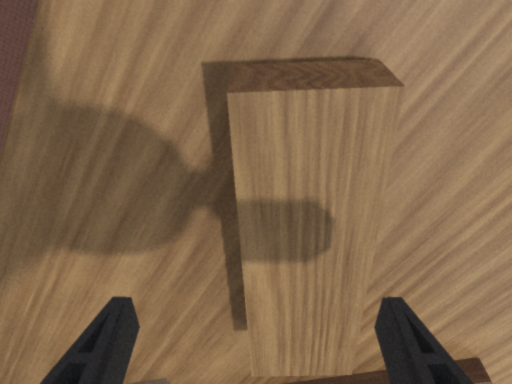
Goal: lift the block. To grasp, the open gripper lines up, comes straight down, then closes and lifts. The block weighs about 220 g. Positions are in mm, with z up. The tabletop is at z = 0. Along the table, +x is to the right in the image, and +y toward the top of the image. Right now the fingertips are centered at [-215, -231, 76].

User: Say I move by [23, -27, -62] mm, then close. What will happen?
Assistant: It's held firmly, and lifts cleanly.

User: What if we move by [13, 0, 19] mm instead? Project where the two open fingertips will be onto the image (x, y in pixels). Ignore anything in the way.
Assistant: [161, 361] and [434, 362]

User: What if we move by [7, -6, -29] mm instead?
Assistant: [173, 264] and [372, 264]

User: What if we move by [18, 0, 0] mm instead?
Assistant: [186, 312] and [428, 312]

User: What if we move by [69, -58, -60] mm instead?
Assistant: [303, 291] and [452, 291]

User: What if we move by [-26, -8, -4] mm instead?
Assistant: [72, 317] and [299, 318]

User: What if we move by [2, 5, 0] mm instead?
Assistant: [140, 302] and [387, 303]

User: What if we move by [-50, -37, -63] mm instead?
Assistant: [87, 259] and [242, 260]
